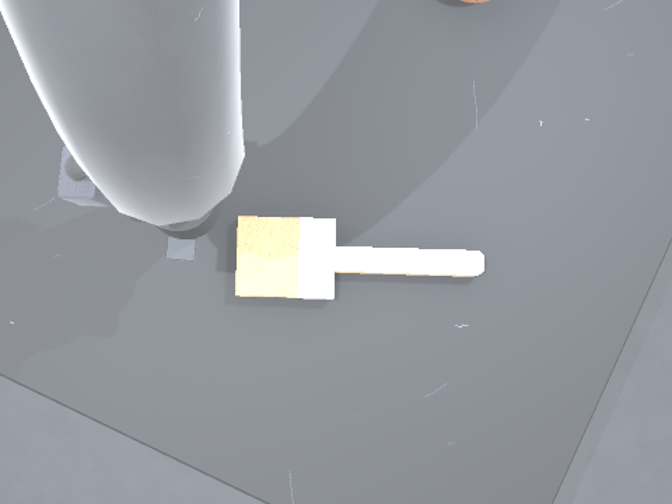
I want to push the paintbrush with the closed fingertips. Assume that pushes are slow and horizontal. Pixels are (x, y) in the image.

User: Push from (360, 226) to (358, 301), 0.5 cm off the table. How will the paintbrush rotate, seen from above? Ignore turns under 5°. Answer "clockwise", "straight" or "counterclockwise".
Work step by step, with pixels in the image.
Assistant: In the image, it goes mostly down.
The center of mass is at (329, 259).
The push's line passes right of the center of mass.
Pushing down, right of the center of mass, turns it clockwise.
Answer: clockwise
